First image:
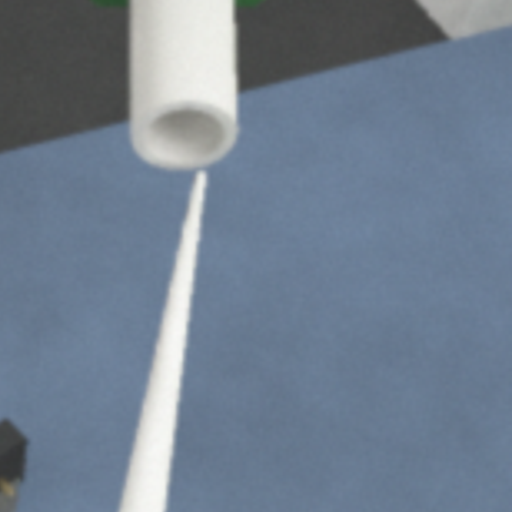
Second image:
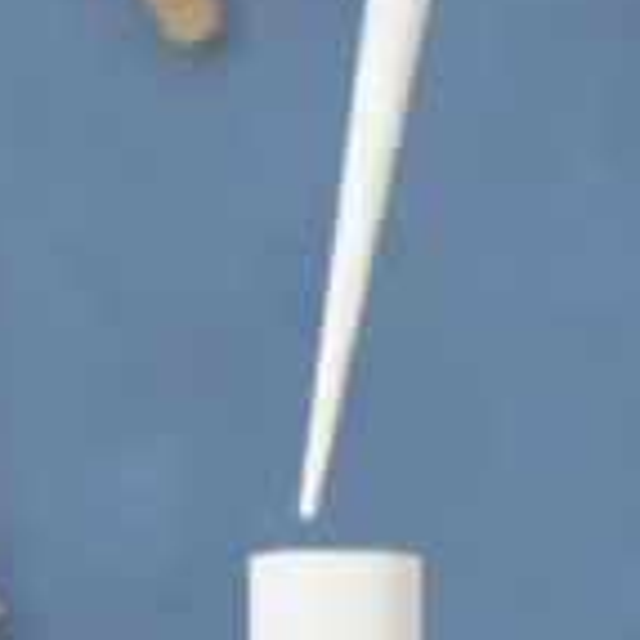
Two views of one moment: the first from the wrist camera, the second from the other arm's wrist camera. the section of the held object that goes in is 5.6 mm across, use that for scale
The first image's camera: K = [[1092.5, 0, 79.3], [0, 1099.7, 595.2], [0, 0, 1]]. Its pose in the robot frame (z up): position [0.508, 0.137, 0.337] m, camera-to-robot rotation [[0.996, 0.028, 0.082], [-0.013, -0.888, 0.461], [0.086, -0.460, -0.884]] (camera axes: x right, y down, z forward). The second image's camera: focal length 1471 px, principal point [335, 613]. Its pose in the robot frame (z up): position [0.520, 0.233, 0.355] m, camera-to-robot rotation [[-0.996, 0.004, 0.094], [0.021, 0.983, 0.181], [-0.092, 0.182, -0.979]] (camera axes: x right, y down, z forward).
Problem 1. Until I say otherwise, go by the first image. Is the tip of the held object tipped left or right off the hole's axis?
right

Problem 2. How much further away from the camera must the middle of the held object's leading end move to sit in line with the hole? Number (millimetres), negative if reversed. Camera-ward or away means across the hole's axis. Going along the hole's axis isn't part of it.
-2.8

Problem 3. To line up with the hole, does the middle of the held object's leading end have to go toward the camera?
yes
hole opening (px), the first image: [184, 136]
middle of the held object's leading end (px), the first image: [200, 174]
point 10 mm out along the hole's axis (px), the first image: [185, 208]
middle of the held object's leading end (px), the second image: [307, 516]
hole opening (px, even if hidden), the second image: [335, 559]
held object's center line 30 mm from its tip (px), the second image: [372, 143]
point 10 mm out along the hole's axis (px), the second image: [335, 428]
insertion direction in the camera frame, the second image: [0.00, 1.00, -0.05]
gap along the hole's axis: 3.5 mm
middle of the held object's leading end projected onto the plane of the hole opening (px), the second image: [307, 561]
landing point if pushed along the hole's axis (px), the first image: [200, 150]

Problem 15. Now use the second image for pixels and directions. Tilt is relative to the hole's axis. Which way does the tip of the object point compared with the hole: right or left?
Left

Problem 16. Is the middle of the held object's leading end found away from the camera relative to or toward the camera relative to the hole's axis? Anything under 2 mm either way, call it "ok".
away

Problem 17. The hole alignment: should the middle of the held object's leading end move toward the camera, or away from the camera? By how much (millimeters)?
toward, 2.6 mm
